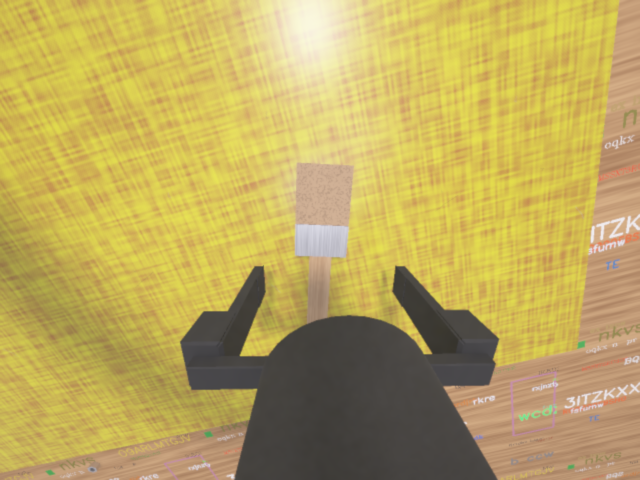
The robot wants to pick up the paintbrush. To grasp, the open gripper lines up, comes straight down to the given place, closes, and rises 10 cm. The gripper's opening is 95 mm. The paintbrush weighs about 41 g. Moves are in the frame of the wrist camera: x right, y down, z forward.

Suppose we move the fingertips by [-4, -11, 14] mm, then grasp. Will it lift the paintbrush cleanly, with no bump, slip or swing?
No.

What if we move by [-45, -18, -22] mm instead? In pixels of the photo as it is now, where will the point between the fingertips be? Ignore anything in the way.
[260, 257]

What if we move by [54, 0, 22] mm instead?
[393, 274]

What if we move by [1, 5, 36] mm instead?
[328, 277]
